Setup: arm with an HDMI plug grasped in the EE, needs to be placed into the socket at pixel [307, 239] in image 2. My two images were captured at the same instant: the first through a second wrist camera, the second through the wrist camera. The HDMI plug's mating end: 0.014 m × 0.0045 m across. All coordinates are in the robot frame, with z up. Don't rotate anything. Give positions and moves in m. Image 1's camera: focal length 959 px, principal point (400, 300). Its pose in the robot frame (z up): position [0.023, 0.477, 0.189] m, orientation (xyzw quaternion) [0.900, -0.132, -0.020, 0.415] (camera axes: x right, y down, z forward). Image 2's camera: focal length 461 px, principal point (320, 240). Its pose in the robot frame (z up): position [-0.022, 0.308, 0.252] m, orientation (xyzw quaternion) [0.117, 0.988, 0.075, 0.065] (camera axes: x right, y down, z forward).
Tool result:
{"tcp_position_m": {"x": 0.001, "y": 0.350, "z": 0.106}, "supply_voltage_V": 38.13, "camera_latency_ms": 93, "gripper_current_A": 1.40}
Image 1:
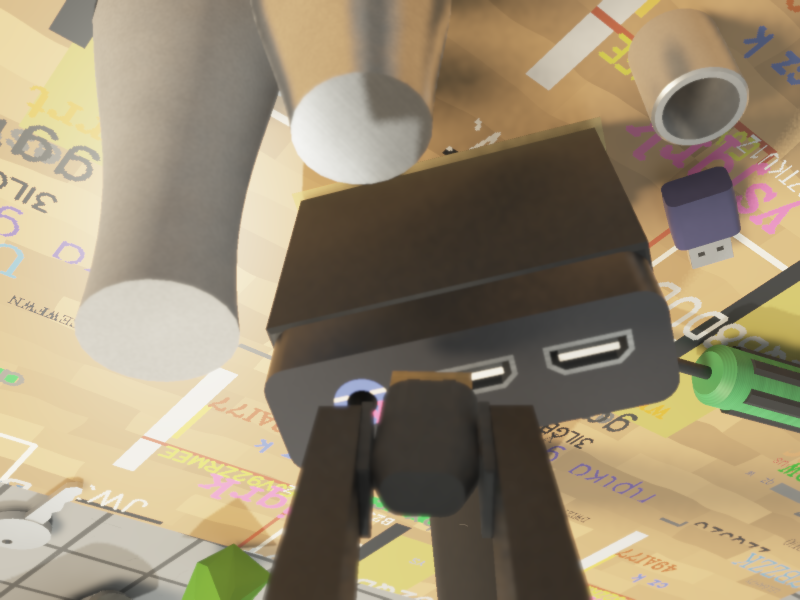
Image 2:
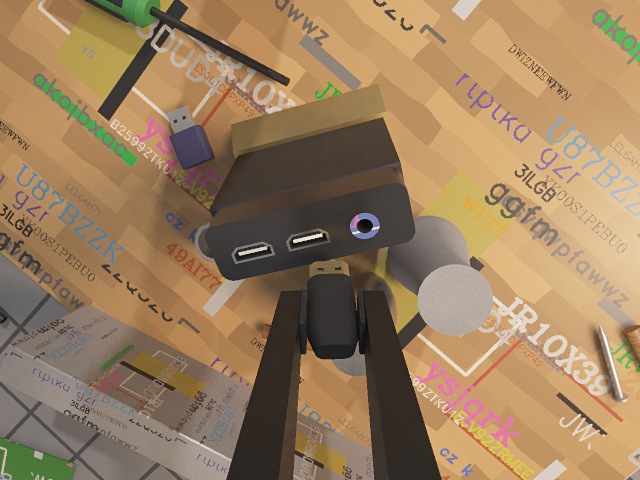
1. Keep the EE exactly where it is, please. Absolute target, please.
{"x": 0.001, "y": 0.350, "z": 0.106}
